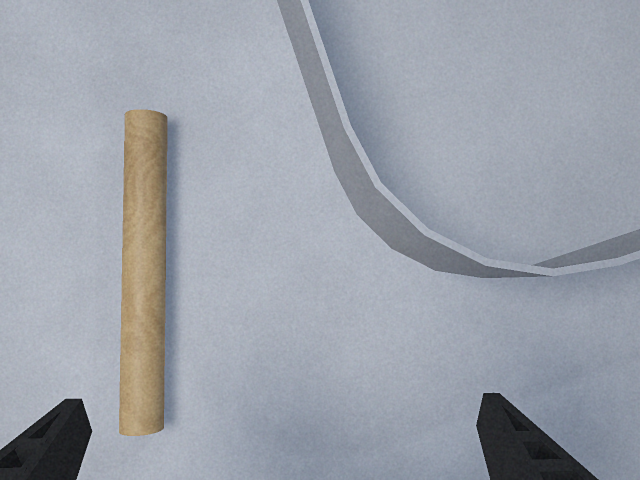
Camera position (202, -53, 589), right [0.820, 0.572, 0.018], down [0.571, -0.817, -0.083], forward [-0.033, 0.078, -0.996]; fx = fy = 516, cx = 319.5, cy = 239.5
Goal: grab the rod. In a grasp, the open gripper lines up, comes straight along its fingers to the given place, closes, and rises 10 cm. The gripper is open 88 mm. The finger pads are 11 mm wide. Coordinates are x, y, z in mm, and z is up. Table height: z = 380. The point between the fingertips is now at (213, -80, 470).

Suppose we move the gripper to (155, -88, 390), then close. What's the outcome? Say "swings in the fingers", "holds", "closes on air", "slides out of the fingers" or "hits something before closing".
holds

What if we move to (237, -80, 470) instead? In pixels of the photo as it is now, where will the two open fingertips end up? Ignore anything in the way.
(174, 478) and (568, 471)
